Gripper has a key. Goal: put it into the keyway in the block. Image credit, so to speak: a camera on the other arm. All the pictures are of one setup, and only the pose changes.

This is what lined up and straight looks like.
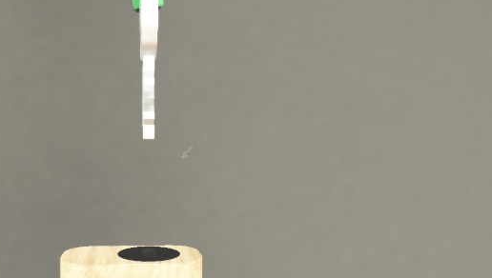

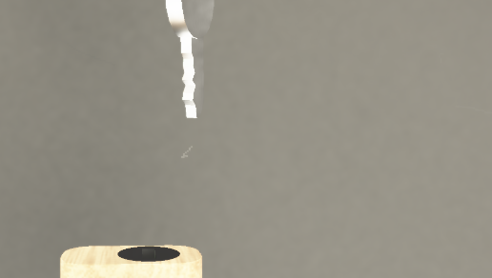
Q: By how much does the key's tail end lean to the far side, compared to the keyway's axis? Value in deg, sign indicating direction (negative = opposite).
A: -12
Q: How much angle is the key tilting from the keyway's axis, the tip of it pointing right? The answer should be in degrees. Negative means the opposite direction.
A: 1
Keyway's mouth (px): (148,253)
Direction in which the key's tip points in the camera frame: [0.03, 0.98, 0.18]

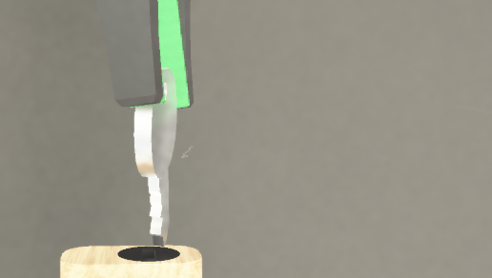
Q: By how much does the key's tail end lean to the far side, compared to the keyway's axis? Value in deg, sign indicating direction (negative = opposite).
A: -20
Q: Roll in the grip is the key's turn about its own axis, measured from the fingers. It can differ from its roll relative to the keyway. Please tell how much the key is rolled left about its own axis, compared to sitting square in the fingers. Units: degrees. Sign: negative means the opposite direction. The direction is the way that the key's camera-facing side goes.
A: -1
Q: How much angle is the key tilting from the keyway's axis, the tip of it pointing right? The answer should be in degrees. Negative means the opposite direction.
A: 1
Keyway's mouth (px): (148,253)
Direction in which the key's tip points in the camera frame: [0.02, 0.95, 0.31]

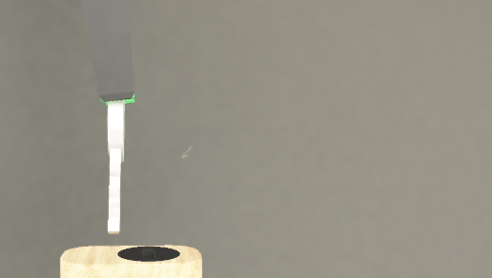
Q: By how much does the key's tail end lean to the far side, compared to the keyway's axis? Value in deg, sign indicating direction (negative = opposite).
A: 25
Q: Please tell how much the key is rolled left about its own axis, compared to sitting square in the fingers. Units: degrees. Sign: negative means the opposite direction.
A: 0
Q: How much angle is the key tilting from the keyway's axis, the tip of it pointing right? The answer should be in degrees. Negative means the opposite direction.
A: -1
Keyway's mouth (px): (148,253)
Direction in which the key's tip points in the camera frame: [0.00, 0.89, -0.45]

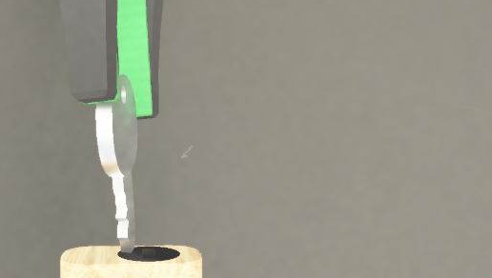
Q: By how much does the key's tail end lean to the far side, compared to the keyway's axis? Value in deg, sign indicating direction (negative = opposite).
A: -7
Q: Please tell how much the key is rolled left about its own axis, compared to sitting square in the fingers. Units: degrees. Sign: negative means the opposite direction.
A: -6
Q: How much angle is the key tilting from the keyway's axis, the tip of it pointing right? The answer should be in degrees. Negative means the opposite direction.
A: 4
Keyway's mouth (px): (148,253)
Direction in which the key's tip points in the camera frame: [0.07, 0.99, 0.10]

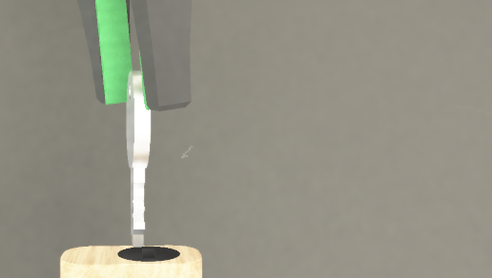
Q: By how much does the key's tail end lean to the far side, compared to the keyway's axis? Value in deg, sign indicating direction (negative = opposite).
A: 0
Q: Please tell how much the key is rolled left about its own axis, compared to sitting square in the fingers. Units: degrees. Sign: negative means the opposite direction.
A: 21
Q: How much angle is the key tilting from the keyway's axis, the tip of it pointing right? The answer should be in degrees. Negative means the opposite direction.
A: 0
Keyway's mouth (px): (148,253)
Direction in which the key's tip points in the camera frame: [0.00, 1.00, -0.03]

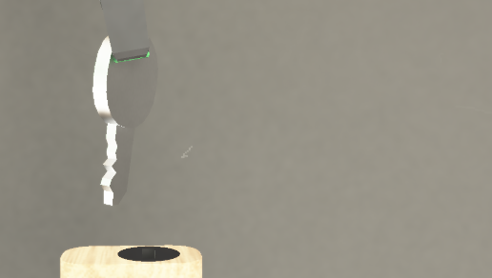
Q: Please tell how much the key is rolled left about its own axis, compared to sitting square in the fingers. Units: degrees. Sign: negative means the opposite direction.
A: 31
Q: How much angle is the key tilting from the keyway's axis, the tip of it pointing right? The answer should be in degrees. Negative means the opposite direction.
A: -8
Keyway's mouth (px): (148,253)
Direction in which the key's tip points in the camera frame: [-0.13, 0.99, -0.03]

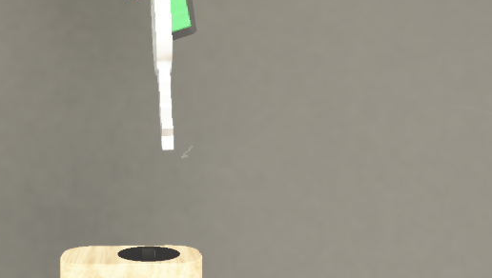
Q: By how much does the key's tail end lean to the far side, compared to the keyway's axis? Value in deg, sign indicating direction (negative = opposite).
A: 7
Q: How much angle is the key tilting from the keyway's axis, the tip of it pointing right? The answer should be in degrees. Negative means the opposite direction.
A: 3
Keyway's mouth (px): (148,253)
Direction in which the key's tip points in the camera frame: [0.05, 0.99, -0.16]
